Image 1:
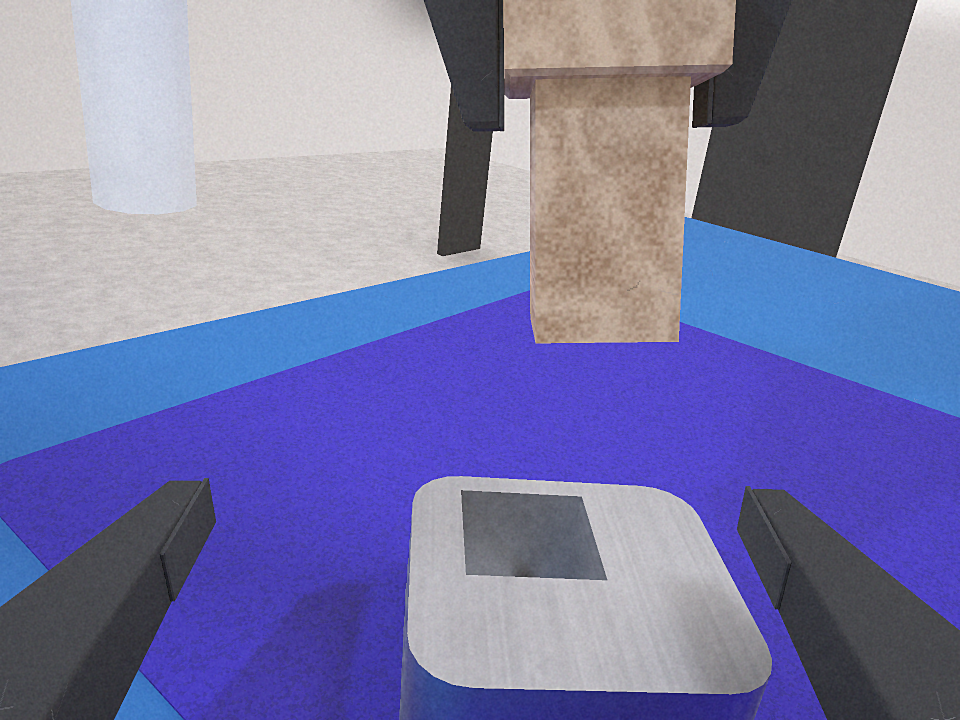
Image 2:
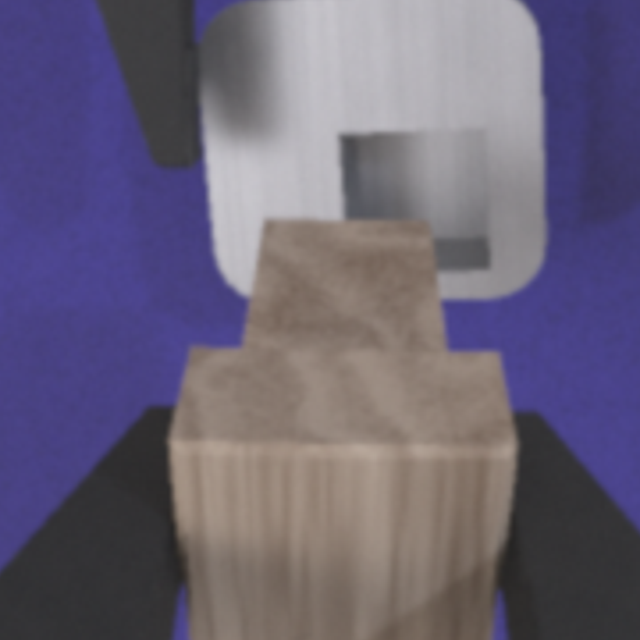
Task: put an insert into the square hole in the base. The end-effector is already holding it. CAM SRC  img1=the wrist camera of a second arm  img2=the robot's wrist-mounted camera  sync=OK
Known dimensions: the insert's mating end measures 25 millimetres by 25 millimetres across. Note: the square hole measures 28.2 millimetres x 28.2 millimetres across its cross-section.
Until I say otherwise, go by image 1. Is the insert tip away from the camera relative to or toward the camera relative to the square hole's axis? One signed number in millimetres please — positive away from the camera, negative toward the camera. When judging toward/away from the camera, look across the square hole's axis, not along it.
4.7

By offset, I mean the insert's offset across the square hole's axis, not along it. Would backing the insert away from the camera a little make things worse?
Yes

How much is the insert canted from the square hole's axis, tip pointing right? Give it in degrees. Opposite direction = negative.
9

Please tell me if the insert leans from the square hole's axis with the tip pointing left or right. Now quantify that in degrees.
9° right

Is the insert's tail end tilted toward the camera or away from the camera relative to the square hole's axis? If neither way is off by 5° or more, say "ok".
away

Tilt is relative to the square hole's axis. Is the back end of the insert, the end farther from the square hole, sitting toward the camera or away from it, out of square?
Away from it

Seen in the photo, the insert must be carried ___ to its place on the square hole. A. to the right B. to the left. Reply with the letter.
B

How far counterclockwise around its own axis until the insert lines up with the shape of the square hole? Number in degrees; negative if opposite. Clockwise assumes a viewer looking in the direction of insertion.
5
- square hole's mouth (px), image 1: (529, 532)
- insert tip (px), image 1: (597, 328)
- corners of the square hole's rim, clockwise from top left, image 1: (460, 490), (581, 496), (607, 580), (465, 574)
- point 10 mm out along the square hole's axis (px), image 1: (535, 493)
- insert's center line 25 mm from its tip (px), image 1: (600, 195)
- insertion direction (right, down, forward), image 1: [-0.11, 0.90, 0.42]
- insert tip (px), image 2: (345, 292)
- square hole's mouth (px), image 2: (415, 202)
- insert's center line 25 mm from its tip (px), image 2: (344, 382)
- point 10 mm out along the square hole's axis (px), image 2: (411, 215)
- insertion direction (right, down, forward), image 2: [0.12, -0.25, 0.96]
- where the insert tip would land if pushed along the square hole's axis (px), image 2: (377, 218)
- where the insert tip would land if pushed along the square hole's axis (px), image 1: (561, 525)
